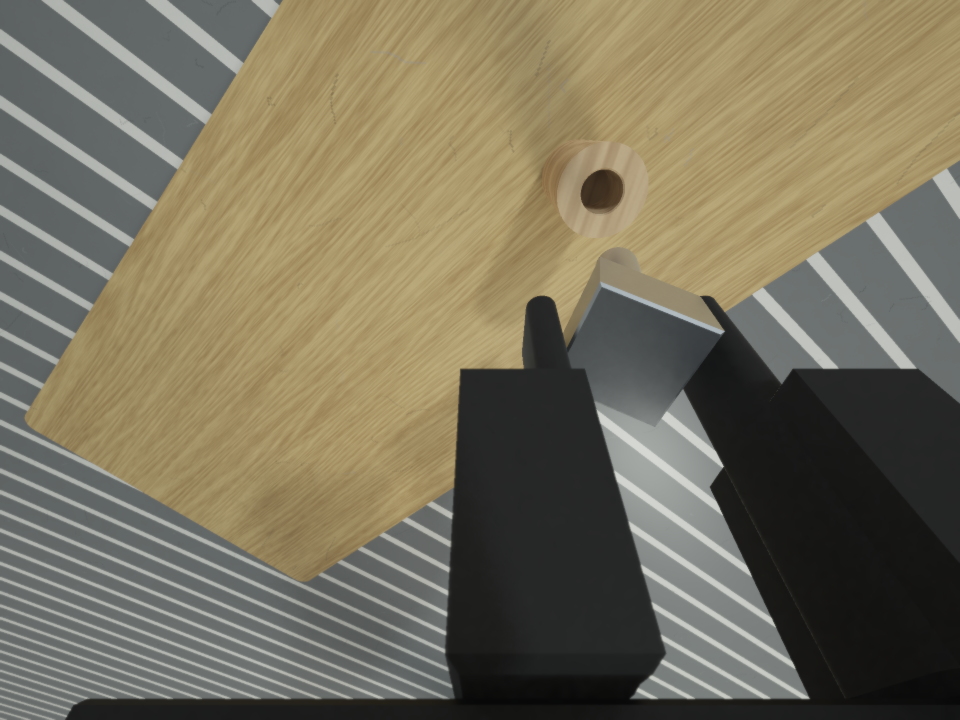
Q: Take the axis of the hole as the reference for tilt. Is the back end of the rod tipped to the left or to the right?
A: left

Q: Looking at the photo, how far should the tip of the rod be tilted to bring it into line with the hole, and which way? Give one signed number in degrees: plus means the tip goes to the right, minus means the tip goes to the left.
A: -12°

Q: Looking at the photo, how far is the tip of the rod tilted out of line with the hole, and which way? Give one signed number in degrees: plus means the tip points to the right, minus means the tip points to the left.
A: 12°

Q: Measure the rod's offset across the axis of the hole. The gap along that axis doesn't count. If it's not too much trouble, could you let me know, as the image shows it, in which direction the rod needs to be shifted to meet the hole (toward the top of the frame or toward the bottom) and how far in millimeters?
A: Toward the top of the frame, 18.1 mm

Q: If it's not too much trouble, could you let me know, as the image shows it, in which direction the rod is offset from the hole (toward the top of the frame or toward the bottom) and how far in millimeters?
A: Toward the bottom of the frame, 18.1 mm

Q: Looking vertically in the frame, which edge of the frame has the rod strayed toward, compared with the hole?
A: The bottom edge

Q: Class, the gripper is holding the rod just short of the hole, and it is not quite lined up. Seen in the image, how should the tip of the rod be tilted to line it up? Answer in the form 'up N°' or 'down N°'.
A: up 2°

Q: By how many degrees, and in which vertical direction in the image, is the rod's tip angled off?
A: 2° down

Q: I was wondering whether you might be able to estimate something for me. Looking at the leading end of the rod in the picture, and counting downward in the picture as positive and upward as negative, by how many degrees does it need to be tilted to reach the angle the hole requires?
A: -2°

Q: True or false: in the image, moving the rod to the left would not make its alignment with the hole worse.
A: True

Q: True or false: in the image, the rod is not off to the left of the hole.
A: True

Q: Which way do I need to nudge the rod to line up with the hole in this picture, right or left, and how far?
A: Left, 3.2 mm
